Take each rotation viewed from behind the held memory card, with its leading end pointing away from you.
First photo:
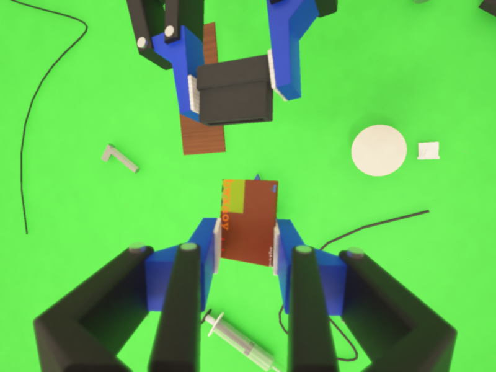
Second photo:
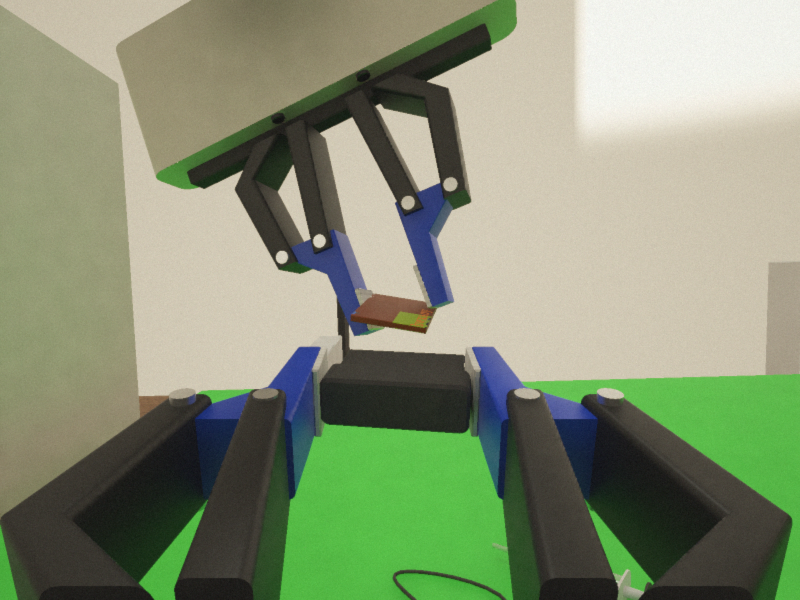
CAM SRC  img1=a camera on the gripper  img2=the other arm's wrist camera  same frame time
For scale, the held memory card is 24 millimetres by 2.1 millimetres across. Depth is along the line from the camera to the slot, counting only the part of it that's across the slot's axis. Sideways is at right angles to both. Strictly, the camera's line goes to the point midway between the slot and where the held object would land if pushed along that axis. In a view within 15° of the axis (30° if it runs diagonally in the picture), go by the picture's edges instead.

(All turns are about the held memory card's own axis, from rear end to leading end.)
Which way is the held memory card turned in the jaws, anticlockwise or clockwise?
Anticlockwise

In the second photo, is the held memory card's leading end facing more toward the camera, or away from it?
Toward

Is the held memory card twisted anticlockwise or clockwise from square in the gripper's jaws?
Anticlockwise
